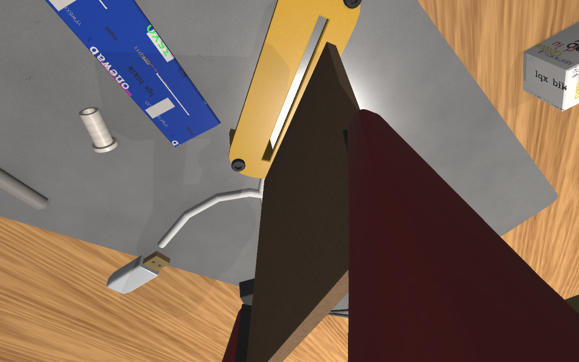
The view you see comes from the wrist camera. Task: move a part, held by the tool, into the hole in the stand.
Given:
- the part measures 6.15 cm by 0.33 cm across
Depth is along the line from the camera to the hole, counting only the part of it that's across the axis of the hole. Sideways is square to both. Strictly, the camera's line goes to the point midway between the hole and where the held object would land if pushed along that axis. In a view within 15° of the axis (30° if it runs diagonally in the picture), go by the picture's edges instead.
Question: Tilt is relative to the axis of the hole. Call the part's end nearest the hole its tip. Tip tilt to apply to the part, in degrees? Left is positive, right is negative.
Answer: +10°
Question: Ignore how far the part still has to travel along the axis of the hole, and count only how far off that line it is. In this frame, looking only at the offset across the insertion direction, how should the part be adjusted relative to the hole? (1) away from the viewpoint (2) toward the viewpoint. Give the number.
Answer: 2
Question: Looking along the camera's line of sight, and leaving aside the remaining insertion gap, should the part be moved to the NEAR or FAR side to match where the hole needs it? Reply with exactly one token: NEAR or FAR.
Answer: NEAR
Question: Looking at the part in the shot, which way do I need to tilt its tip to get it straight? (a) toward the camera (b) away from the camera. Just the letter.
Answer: a
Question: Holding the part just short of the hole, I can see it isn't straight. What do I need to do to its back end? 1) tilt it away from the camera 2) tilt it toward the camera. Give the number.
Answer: 1
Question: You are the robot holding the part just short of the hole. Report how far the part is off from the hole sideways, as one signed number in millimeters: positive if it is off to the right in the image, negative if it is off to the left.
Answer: -2.3 mm
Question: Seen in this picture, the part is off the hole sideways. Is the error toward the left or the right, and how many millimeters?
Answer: Toward the left, 2.3 mm
